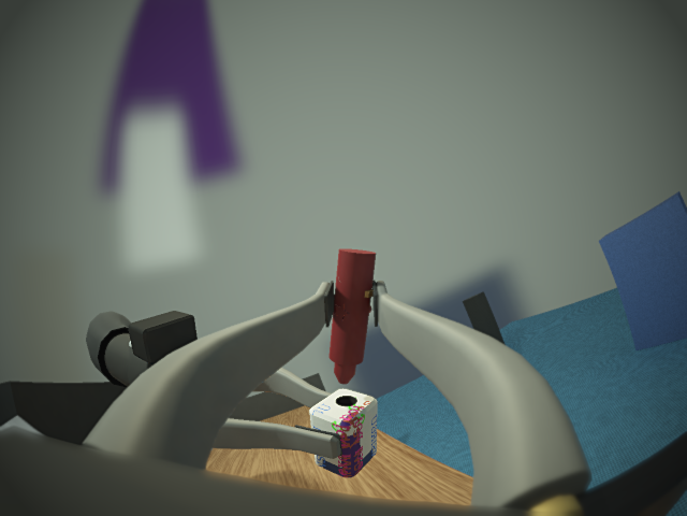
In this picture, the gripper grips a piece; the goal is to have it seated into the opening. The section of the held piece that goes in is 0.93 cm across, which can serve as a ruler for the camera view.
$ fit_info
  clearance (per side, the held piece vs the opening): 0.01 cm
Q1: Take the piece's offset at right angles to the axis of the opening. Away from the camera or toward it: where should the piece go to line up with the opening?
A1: Toward it
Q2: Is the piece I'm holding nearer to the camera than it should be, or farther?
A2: It's farther than it should be.
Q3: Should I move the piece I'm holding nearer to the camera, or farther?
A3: I should move it nearer.
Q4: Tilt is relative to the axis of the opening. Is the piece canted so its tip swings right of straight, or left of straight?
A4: Left
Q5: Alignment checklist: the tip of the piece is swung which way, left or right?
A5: left
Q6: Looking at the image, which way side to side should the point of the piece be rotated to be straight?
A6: Right
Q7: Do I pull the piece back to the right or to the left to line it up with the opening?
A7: right
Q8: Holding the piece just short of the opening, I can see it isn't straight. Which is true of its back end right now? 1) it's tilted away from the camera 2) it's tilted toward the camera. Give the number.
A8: 2
